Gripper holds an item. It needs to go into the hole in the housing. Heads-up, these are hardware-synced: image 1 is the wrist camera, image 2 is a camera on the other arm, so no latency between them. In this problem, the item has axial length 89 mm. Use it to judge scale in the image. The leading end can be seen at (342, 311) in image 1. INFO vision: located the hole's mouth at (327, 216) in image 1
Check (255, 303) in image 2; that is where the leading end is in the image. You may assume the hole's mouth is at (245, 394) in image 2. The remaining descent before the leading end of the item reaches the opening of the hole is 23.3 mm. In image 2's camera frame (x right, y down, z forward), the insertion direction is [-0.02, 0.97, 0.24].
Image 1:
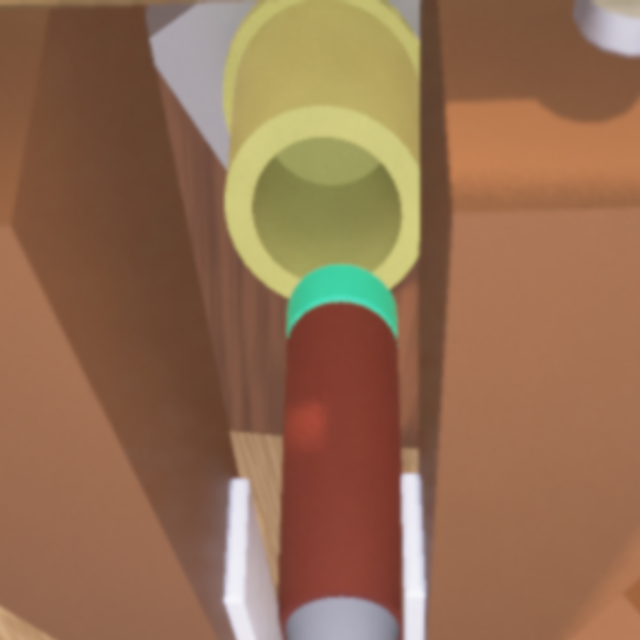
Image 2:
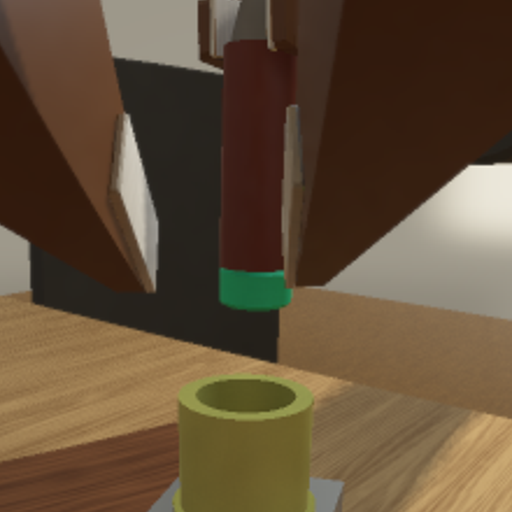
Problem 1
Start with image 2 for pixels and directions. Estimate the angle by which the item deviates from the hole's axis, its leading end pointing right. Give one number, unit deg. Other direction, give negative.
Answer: 0.0
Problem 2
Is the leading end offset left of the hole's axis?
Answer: no
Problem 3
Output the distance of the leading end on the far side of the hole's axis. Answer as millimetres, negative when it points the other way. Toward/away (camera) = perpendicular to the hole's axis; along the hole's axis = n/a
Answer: -1.6
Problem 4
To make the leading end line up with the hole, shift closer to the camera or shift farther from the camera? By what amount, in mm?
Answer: farther, 1.6 mm
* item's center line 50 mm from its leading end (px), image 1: (342, 569)
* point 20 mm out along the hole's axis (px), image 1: (326, 297)
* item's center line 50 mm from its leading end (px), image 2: (260, 88)
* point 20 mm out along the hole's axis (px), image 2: (247, 315)
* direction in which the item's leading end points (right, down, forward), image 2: [-0.02, 0.97, 0.24]
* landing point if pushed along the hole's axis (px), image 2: (253, 397)
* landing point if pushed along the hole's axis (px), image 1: (342, 215)
